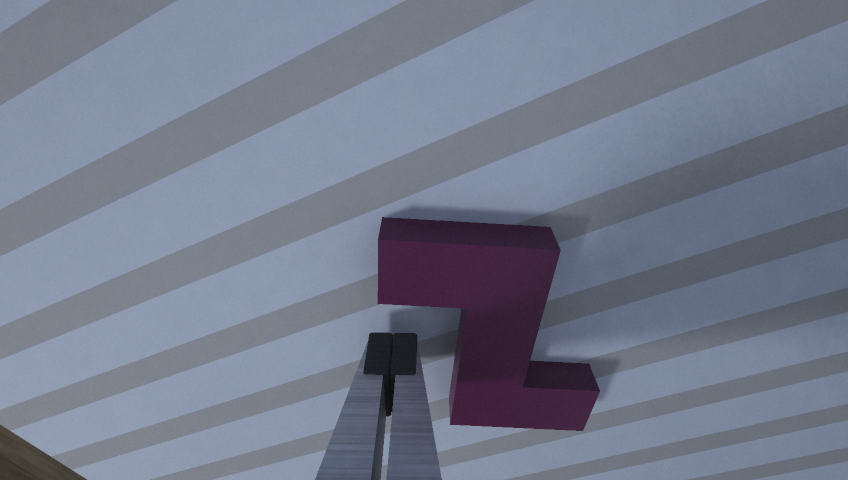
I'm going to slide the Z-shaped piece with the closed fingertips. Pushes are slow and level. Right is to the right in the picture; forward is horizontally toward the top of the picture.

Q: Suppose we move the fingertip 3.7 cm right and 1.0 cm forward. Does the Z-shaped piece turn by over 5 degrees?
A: No.

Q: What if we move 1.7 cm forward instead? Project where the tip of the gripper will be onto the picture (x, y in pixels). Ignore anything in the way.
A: (392, 314)

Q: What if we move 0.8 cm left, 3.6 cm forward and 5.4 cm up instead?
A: (314, 449)

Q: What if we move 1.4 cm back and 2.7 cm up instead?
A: (389, 462)

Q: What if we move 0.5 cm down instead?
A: (395, 342)
